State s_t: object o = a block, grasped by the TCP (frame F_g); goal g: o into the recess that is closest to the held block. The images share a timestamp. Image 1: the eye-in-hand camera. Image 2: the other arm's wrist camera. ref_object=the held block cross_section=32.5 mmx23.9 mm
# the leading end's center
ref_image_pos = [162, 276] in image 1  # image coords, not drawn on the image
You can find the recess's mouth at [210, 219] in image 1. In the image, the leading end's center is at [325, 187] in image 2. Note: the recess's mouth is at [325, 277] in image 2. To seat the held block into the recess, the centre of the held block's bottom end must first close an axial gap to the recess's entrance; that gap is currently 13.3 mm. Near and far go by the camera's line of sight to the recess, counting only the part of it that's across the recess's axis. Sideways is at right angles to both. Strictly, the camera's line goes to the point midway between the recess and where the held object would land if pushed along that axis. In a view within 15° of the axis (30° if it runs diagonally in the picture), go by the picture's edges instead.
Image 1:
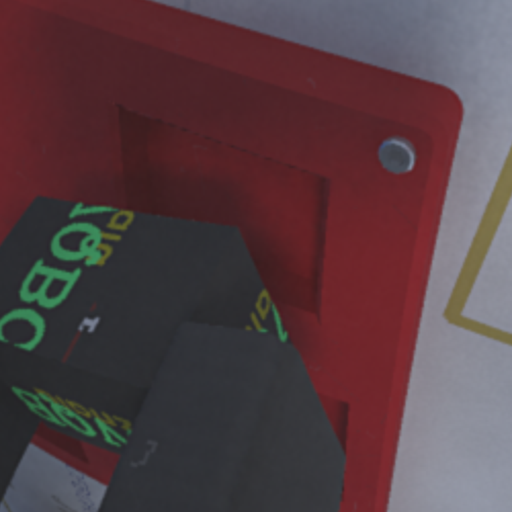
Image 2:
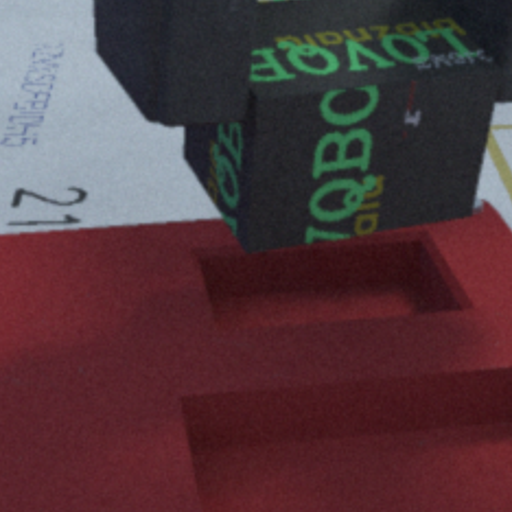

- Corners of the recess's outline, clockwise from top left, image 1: [113, 109], [322, 183], [313, 319], [127, 246]
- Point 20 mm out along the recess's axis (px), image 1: [136, 307]
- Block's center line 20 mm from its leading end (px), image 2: [342, 47]
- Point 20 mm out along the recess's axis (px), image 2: [326, 138]
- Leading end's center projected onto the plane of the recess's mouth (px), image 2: [325, 278]
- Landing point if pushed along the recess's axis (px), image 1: [210, 220]

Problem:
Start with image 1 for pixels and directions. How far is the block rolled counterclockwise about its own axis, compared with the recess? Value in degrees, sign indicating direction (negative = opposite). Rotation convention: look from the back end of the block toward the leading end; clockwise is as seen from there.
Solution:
14

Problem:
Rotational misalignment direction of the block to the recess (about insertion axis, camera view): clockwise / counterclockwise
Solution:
counterclockwise

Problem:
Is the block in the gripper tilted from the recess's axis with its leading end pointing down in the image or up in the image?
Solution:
Up

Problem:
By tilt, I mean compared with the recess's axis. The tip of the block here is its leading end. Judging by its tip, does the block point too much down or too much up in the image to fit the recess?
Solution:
up

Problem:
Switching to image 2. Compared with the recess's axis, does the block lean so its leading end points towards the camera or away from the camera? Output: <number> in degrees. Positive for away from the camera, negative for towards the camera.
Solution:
10

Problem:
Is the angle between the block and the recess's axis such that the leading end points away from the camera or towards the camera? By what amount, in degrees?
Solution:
Away, 10°
